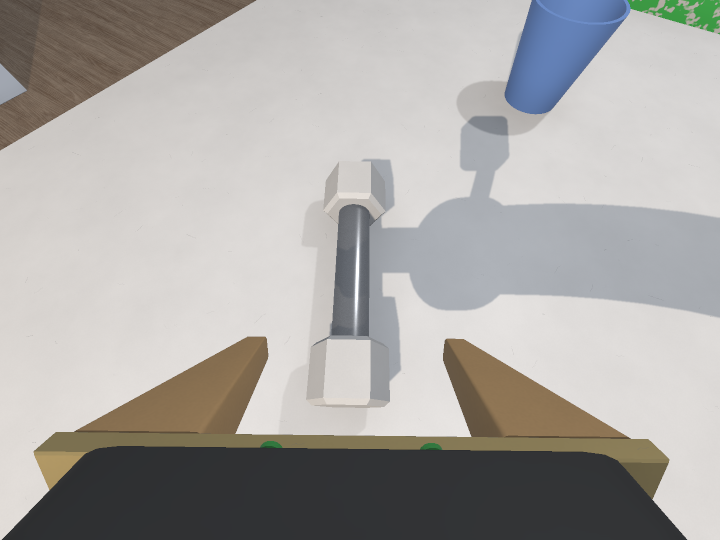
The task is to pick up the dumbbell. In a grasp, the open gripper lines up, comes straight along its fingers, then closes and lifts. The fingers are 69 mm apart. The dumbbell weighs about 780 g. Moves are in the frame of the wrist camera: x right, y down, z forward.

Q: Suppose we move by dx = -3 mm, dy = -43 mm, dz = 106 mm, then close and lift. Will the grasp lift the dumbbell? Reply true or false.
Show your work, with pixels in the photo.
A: Open fingertips: (306, 253) and (399, 254)
Their height above the table: 18 mm
Way in: clear.
The fingers overlap it by 26 mm from their tips.
Width at the pads: 23 mm
Once gripped, the pads press on it head-on.
Weight: about 780 g
Center of mass: (352, 271)
The pads can hold that.
Answer: true
